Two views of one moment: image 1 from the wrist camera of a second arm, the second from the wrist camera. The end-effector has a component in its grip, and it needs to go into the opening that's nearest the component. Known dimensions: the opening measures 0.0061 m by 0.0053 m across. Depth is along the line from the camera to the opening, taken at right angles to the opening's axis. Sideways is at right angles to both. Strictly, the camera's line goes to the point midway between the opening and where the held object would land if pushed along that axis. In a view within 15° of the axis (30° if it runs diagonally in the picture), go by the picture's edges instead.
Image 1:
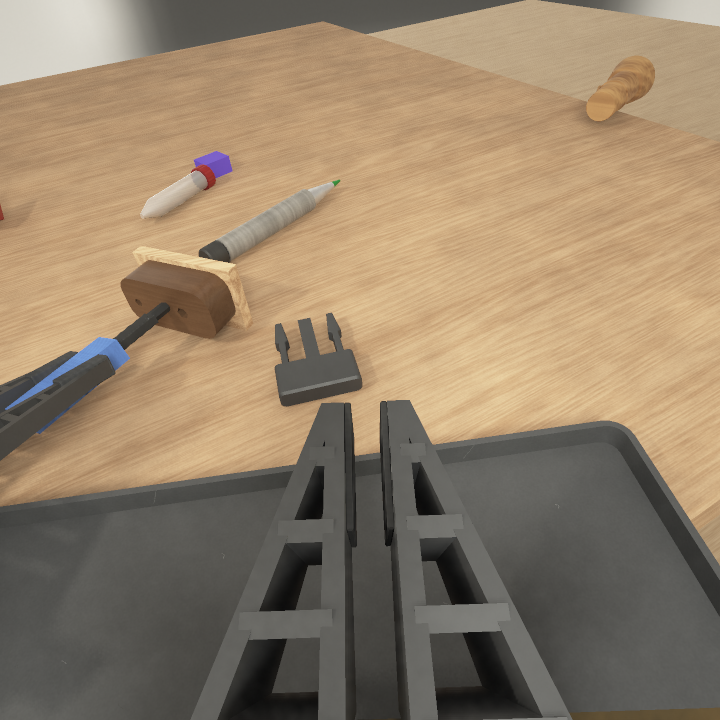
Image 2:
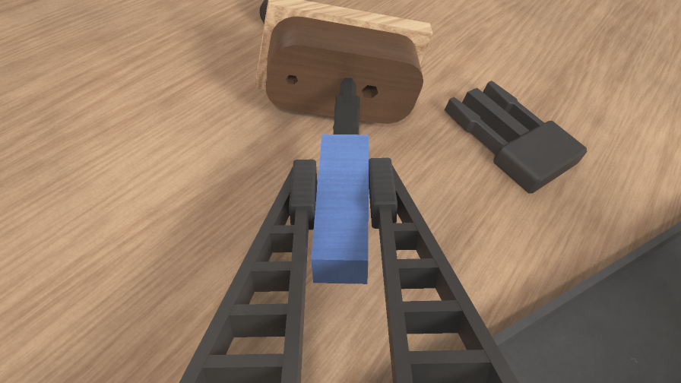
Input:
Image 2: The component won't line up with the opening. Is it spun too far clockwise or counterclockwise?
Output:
It's spun 14° too far counterclockwise.

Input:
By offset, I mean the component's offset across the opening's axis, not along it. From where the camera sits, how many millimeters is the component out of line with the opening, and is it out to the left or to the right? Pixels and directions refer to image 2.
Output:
7 mm, to the left

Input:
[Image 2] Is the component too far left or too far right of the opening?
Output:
left

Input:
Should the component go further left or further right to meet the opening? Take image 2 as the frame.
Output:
right

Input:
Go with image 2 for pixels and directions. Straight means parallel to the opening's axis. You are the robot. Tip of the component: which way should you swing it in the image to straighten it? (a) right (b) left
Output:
b

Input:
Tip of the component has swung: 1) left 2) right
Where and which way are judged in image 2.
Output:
2

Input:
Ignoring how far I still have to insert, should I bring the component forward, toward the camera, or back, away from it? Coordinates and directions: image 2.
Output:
I should bring it back.

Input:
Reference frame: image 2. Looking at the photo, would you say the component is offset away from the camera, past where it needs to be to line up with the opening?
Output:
No
